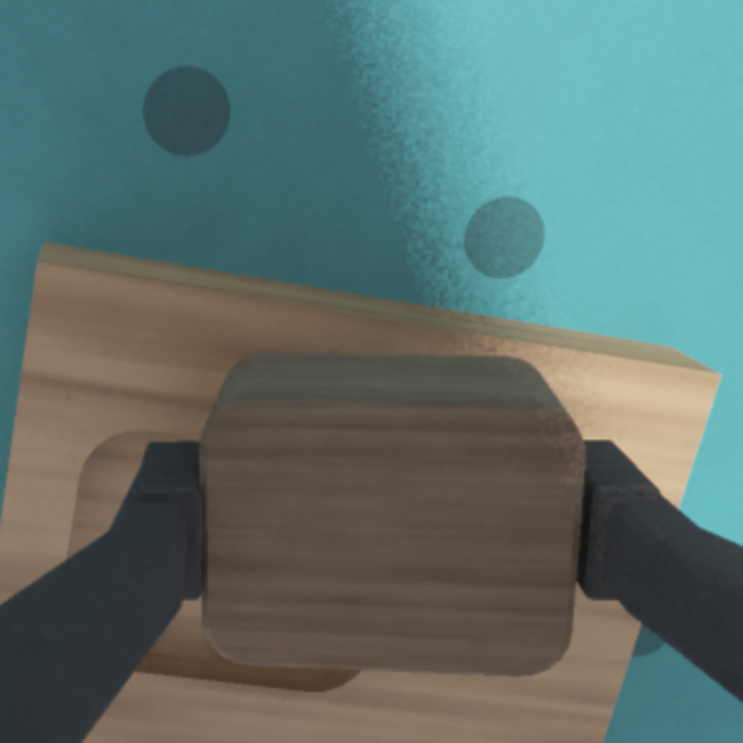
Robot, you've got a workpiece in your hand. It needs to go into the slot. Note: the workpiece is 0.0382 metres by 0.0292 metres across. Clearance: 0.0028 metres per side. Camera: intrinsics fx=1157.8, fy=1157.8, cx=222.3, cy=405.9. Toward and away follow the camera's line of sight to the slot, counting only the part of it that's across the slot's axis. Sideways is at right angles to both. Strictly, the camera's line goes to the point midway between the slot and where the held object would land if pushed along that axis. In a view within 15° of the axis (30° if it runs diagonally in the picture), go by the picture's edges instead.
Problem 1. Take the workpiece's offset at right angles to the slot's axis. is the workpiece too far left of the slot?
no
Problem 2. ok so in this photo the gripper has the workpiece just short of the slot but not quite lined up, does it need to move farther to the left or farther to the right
farther to the left
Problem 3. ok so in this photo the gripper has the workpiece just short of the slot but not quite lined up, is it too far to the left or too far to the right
too far to the right
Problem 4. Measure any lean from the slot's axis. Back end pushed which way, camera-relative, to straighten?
Away from the camera.
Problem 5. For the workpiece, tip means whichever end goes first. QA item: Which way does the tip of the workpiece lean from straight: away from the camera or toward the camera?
The tip leans 7° away from the camera.
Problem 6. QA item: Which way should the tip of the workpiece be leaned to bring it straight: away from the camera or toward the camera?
The tip should be leaned 7° toward the camera.
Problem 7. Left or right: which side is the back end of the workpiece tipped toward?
Left
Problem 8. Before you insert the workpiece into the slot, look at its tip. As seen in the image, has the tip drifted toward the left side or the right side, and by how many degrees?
The right side, 9 degrees
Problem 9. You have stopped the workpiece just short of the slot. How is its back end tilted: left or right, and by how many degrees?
Left, 9°
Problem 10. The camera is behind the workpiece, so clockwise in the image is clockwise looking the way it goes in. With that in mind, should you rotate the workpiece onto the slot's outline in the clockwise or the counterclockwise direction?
Rotate it in the clockwise direction.
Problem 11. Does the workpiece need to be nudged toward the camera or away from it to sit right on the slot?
Away from it
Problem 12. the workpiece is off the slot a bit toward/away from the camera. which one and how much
toward, 10 mm
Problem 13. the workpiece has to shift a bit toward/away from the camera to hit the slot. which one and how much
away, 10 mm
